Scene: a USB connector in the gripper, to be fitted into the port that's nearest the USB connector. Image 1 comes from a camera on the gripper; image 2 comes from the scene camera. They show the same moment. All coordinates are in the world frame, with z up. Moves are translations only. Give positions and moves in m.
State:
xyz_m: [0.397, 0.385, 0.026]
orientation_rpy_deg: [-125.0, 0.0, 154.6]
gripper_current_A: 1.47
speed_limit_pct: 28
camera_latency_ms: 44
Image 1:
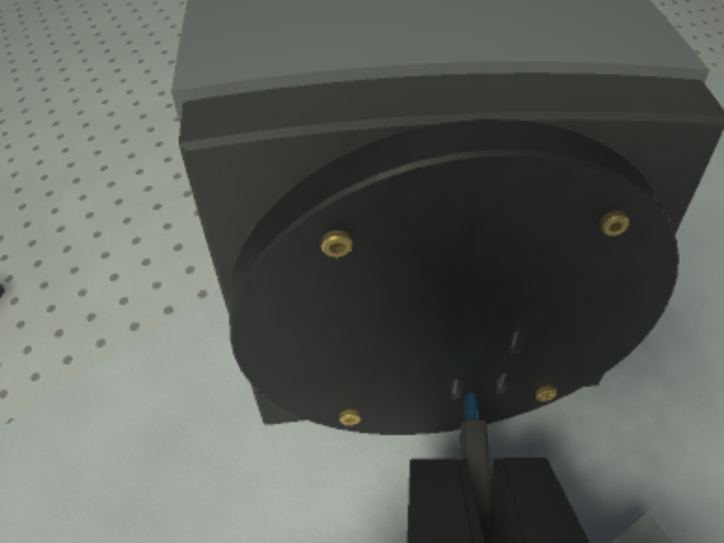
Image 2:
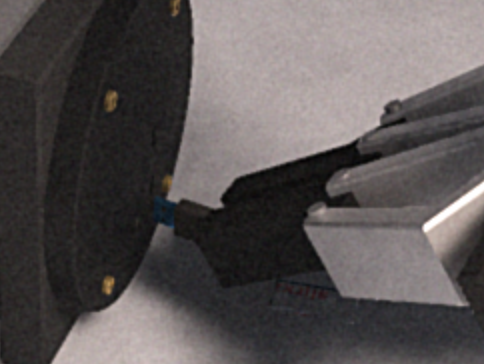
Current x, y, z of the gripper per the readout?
[0.397, 0.385, 0.026]
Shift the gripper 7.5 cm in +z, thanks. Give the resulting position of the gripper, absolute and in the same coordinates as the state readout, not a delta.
[0.397, 0.385, 0.101]
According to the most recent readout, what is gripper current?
1.47 A
